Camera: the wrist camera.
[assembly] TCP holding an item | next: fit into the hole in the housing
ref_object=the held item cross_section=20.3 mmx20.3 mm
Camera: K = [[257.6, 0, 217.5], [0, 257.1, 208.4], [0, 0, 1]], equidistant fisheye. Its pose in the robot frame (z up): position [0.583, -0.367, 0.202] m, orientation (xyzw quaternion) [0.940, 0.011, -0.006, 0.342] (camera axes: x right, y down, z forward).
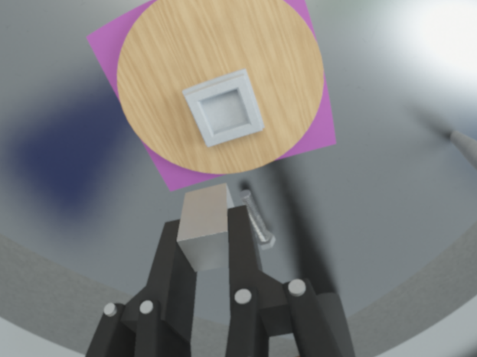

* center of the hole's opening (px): (224, 113)
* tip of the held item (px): (212, 204)
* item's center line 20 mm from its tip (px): (210, 232)
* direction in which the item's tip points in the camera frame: [0.01, -0.63, 0.78]
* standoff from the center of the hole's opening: 44.7 mm
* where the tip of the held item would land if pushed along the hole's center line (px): (214, 159)
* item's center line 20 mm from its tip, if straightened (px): (210, 232)
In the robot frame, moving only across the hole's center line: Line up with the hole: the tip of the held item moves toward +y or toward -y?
+y
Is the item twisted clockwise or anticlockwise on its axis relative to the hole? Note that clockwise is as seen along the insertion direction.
clockwise
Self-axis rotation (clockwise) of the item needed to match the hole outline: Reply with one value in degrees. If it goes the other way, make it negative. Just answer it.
-3
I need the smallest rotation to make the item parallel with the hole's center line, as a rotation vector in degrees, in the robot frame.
[1, 0, 0]
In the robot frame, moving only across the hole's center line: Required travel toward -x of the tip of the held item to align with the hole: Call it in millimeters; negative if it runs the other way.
-5.5
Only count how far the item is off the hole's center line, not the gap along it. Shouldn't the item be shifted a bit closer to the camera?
Yes
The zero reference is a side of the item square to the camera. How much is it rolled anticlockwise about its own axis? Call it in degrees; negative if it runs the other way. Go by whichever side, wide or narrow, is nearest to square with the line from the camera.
20
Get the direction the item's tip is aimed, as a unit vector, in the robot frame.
[-0.01, -0.02, -1.00]
